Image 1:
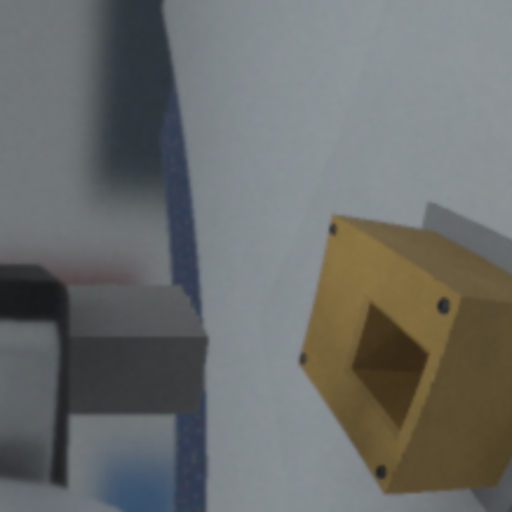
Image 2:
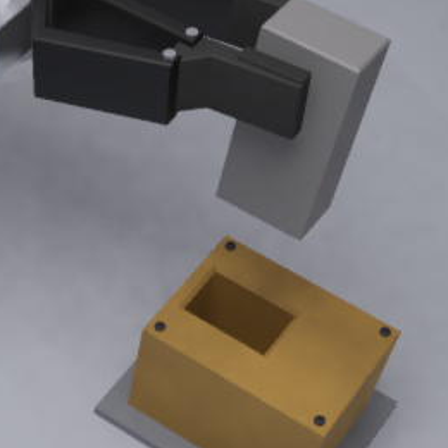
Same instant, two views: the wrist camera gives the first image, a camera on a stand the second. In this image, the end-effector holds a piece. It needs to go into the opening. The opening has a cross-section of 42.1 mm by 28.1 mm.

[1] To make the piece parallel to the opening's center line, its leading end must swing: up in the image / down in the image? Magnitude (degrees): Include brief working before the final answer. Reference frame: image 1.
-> Leading end at (191, 345)
30 mm back along its center line: (95, 345)
If it were straight, that would be at (95, 339)
The difference has a component of 5.9 px down in the image
At about 3.27 px/mm, that's 5.9 / 3.27 = 1.8 mm
Its tail end leans asin(1.8 / 30) = 3° that way, so its leading end points up in the image
=> down, 3 deg
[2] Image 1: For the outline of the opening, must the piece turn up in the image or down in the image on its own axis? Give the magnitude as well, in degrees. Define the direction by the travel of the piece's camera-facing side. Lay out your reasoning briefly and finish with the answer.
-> Across its leading end, its midline runs from (187, 377) to (195, 310)
Matched to the opening, that would run from (187, 377) to (195, 310)
So it's rolled about 0°
=> 0 deg
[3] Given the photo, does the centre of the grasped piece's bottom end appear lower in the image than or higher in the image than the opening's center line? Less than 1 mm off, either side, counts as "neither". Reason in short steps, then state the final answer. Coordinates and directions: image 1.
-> Leading end at (191, 345), opening at (381, 362)
Gap along the axis ≈ 71.2 mm
Pushed straight in, it lands at (382, 356)
Its miss has a component of 5.9 px up in the image
Scale that way ≈ 2.92 px/mm
Offset = 5.9 / 2.92 = 2.0 mm
=> higher
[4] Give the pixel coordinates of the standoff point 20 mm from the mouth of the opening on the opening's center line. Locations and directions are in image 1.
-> (334, 359)
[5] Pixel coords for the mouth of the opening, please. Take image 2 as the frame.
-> (240, 309)
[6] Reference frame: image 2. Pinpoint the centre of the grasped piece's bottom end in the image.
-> (272, 203)
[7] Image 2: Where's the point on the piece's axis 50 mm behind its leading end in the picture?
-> (303, 105)
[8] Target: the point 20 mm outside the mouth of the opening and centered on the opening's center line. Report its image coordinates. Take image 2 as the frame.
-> (248, 281)
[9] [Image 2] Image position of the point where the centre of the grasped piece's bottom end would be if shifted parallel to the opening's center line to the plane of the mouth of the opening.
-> (239, 313)
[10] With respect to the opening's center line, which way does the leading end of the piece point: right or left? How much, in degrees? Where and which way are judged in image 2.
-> left, 1 deg
